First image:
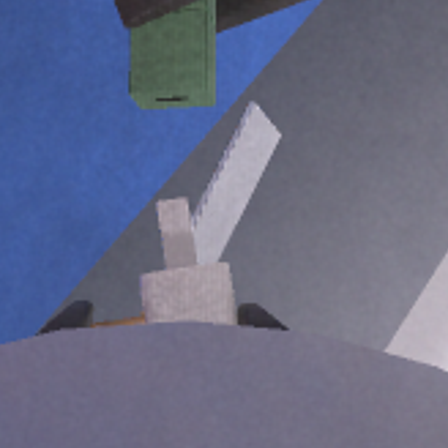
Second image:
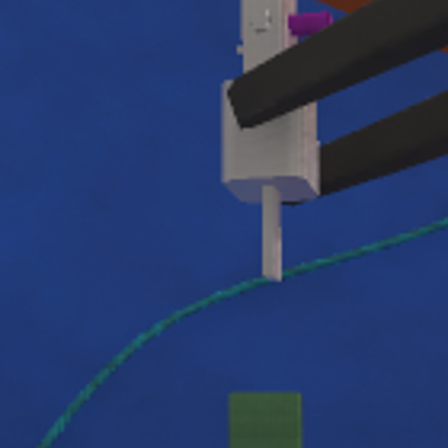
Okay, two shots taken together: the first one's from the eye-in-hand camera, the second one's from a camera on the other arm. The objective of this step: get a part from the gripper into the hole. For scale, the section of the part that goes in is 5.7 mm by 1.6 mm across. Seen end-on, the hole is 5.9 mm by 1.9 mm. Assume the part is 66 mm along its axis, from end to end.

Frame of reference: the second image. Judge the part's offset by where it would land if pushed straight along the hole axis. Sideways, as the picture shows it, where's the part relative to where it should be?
Too far right
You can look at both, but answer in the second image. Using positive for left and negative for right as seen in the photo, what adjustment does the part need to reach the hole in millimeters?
+1.1 mm
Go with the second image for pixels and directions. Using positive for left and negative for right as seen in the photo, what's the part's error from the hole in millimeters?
-1.1 mm
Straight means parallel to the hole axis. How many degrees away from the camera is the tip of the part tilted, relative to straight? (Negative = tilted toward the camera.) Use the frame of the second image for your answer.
10°
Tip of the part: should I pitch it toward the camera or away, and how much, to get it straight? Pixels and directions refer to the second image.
Toward, 10°
